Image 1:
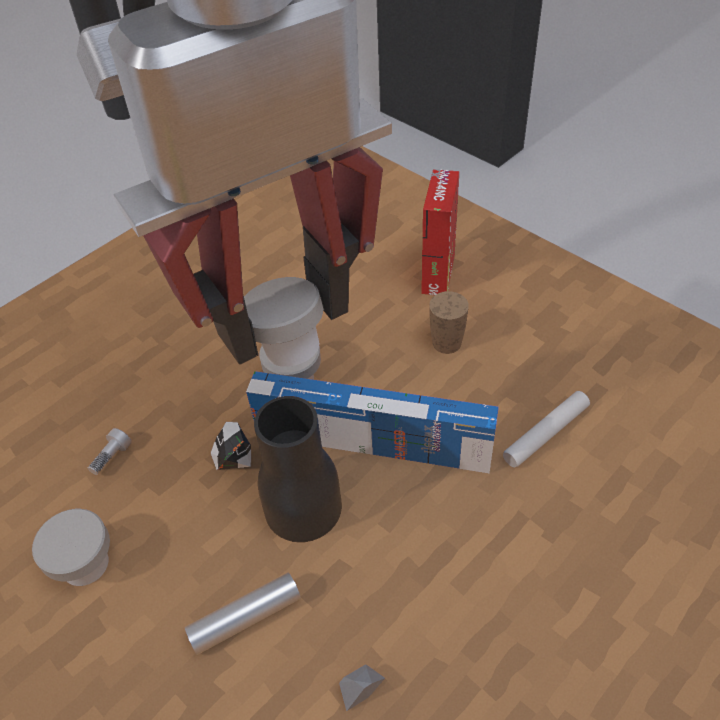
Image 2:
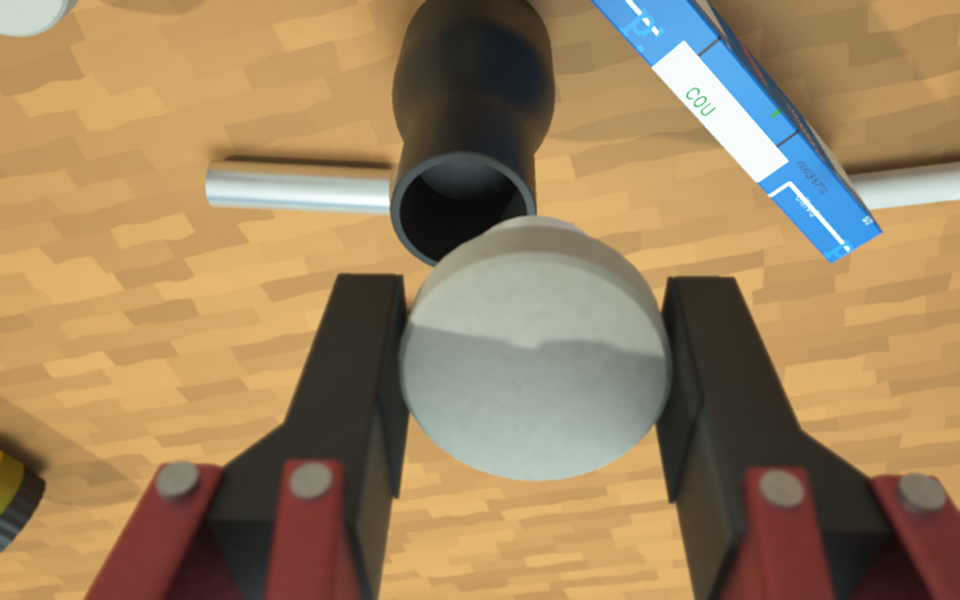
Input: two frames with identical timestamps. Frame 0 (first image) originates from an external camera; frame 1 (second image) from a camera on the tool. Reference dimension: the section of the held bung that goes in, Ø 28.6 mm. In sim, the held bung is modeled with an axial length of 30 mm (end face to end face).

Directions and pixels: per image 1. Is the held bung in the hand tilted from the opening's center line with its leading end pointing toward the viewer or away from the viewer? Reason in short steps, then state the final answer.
If it were straight, the held bung would be seen about 42° from end-on
It's seen about 53° from end-on
Its rear end leans 53 - 42 = 11° away from the viewer, so its leading end points toward the viewer
Answer: Toward
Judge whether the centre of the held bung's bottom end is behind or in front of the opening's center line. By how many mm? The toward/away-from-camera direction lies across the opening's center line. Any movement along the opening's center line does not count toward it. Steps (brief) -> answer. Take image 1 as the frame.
Image 1: leading end at (292, 348), opening at (285, 420)
Image 2: leading end at (534, 285), opening at (463, 217)
Let g be the gap along the axis, d the offset away from image 1's camera, and s the offset to the right in image 1
s ≈ 10.2 mm
In image 1 it looks 34.4 mm out along the axis: 0.6 g + 0.8 d - 0.02 s = 34.4
In image 2 it looks 11.0 mm out along the axis: 0.56 g - 0.8 d + 0.22 s = 11.0
Solving: g = 37.4 mm, d = 15.2 mm
Answer: Behind, 15.2 mm
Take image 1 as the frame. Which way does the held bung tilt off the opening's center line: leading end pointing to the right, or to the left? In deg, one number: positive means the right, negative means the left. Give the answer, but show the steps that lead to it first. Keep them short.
Leading end at (292, 348)
30 mm back along its center line: (277, 300)
If it were straight, that would be at (285, 306)
The difference has a component of 6.9 px to the left
At about 2.12 px/mm, that's 6.9 / 2.12 = 3.3 mm
Its rear end leans asin(3.3 / 30) = 6° that way, so its leading end points to the right
Answer: 6
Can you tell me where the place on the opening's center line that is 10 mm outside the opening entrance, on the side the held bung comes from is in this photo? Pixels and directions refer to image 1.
(283, 409)
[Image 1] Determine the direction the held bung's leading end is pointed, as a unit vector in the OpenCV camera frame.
[0.19, 0.75, 0.63]
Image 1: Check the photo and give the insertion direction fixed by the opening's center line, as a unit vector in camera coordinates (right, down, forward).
[0.05, 0.65, 0.76]
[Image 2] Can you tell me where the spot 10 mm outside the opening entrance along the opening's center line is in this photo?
(461, 243)
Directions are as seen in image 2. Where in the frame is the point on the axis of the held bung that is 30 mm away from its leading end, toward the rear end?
(533, 379)
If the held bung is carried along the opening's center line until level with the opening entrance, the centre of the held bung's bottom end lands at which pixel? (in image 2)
(530, 177)
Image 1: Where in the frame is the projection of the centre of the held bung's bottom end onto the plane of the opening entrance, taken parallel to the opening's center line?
(300, 394)
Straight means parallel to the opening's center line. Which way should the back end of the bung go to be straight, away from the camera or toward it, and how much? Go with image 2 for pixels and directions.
Away from the camera, 12 degrees.
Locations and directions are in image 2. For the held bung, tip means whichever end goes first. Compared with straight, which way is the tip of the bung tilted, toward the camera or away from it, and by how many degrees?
Away from the camera, 12°
